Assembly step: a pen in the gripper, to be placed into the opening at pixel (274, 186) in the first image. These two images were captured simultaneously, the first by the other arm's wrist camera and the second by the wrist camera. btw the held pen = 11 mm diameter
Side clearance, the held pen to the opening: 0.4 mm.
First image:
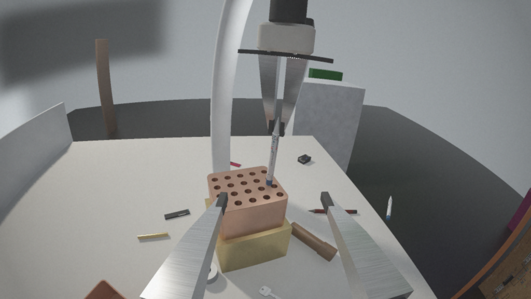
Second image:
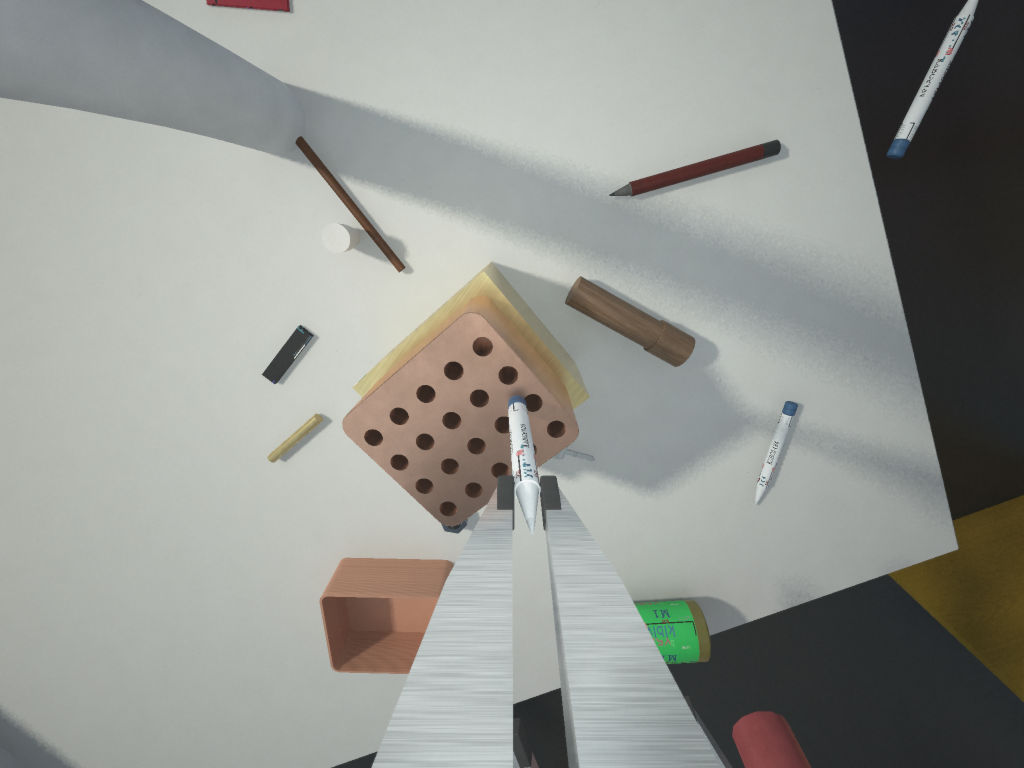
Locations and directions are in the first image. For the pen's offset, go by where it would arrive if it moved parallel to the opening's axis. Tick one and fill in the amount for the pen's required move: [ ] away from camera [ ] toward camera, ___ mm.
Toward camera, 3 mm
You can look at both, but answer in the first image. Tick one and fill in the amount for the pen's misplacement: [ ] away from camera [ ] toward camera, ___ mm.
Away from camera, 3 mm
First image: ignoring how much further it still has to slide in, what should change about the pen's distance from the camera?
make it closer
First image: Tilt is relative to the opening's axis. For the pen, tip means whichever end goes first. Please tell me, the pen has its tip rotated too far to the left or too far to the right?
Too far to the left.
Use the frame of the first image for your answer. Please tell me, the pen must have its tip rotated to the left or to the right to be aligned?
To the right.
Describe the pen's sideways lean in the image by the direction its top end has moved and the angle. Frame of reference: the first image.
Right, 3°
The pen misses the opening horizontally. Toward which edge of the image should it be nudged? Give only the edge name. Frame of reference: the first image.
right
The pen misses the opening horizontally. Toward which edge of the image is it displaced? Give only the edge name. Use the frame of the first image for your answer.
left
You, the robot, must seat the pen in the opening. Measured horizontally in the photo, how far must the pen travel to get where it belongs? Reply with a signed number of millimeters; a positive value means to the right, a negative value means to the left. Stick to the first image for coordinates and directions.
+9 mm
